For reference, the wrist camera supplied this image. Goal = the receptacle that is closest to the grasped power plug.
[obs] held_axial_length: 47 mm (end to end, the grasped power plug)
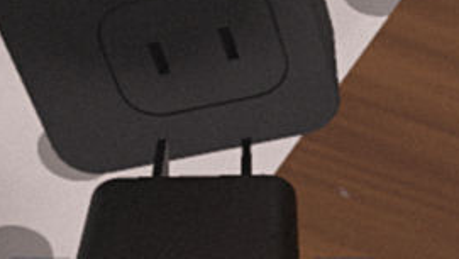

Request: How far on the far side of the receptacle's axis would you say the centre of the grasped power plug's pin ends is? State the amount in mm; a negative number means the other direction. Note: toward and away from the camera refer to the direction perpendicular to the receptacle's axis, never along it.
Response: 1.8
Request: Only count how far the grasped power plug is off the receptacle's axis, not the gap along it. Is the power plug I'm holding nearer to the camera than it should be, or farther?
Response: It's farther than it should be.
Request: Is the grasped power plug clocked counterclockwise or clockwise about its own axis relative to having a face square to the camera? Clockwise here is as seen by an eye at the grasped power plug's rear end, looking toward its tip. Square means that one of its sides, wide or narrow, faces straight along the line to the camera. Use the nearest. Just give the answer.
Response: counterclockwise
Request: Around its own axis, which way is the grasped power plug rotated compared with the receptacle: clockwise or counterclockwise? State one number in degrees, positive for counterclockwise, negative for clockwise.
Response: -14
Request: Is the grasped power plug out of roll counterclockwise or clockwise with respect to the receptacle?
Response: clockwise
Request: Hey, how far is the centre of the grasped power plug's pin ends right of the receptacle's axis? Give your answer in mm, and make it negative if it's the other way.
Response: 4.2
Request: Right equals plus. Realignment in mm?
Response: -4.2 mm
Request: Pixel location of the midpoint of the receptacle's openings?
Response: (193, 51)
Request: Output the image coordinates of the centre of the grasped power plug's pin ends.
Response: (205, 153)
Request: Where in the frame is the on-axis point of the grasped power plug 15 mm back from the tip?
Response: (198, 230)
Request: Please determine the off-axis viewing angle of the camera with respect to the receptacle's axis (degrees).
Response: 37°
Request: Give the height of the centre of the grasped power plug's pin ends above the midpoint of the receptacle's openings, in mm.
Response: 22.3 mm
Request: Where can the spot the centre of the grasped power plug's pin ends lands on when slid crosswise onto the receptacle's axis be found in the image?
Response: (179, 140)
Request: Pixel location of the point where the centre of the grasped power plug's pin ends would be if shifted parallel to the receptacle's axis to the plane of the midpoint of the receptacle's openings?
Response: (216, 62)
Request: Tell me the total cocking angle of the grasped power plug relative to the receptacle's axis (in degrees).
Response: 1°
